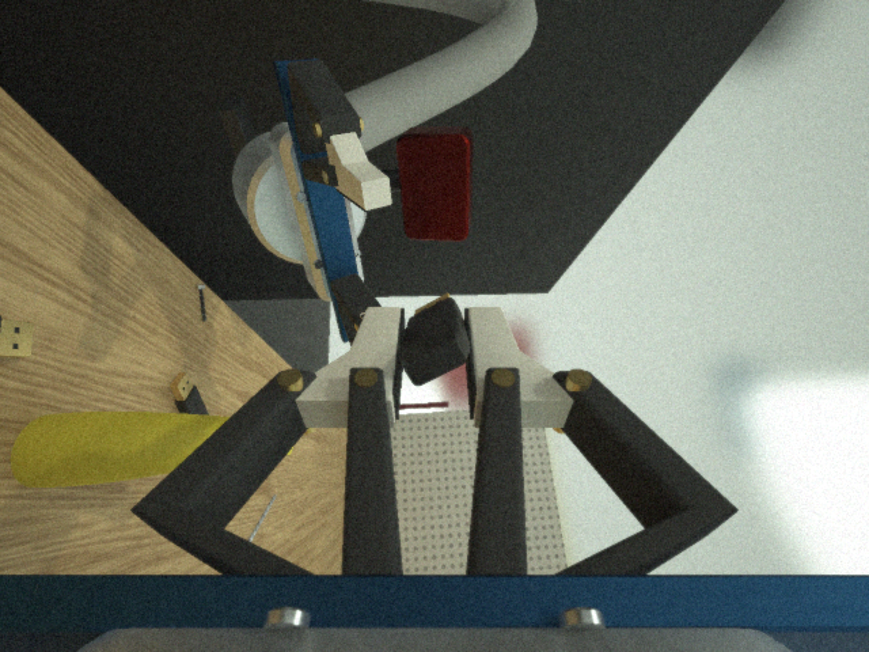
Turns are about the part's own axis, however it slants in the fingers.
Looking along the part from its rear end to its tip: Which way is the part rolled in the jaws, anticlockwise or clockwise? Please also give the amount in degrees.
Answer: Anticlockwise, 29°

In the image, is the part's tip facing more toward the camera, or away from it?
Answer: Away
